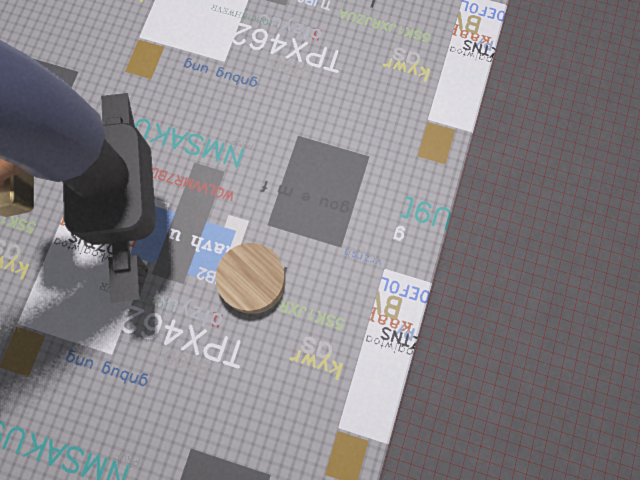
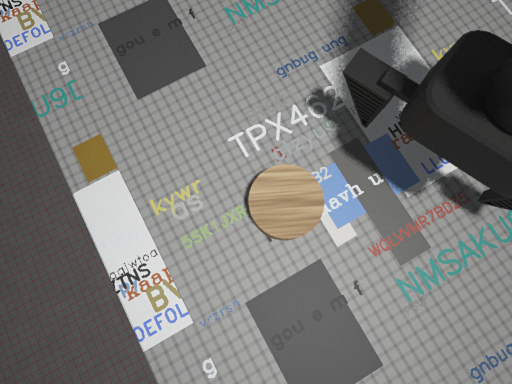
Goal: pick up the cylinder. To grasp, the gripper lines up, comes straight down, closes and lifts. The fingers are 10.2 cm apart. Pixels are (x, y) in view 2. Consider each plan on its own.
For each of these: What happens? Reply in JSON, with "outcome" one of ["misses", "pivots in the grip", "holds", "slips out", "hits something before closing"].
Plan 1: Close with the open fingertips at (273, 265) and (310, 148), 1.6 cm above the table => {"outcome": "holds"}
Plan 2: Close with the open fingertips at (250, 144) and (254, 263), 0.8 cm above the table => {"outcome": "slips out"}
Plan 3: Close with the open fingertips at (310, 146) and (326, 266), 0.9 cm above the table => {"outcome": "slips out"}
